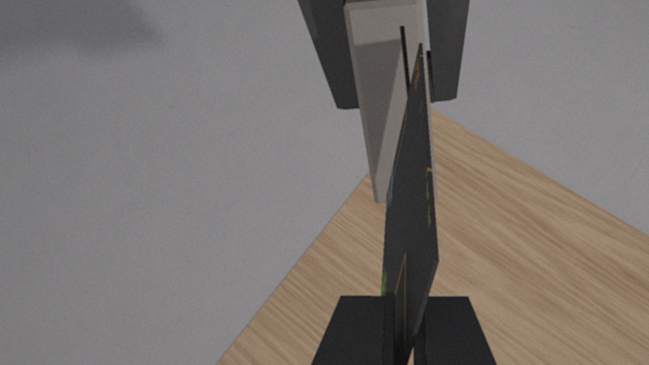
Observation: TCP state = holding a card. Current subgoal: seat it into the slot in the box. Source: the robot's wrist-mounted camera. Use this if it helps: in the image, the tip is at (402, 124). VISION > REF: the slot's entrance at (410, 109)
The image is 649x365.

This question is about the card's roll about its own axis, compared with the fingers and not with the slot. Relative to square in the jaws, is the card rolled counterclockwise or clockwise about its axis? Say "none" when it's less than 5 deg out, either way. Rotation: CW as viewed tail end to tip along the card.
Clockwise
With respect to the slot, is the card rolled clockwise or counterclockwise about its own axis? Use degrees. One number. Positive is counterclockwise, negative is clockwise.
-16
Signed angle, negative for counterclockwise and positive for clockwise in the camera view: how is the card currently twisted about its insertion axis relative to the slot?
16°
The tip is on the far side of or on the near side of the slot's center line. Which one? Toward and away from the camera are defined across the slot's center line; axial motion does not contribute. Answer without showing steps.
Far side
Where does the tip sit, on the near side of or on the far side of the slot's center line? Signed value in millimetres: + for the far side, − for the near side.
2.4
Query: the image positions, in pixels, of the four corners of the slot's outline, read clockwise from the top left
(399, 29), (404, 28), (419, 178), (415, 178)
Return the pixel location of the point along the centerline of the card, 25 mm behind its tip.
(402, 170)
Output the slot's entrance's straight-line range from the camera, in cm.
16.1 cm
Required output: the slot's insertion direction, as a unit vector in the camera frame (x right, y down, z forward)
[0.01, -0.50, 0.87]
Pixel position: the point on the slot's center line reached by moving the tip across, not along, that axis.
(410, 117)
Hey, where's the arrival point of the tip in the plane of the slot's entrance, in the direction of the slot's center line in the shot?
(403, 116)
